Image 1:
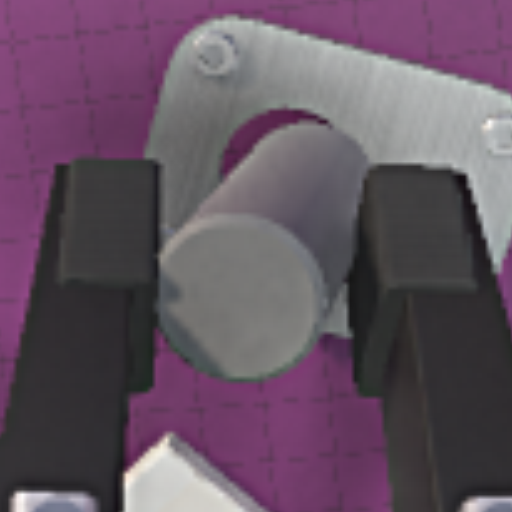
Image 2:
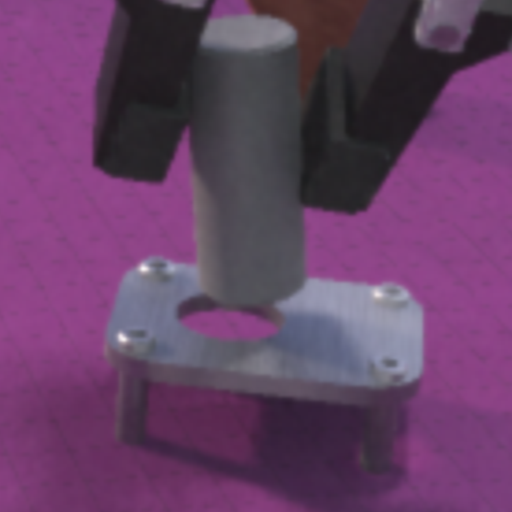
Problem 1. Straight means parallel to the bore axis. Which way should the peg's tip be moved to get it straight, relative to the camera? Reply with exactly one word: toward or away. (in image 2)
toward

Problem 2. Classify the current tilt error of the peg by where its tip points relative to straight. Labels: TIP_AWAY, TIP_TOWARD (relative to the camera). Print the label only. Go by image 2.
TIP_AWAY

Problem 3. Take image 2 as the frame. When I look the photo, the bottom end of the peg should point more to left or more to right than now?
left

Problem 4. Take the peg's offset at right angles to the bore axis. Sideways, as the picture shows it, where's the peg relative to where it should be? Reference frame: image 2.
Too far right

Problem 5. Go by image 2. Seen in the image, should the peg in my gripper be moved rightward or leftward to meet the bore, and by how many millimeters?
Leftward, 3.2 mm

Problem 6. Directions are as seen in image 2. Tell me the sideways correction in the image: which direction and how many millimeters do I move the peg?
Left, 3.2 mm
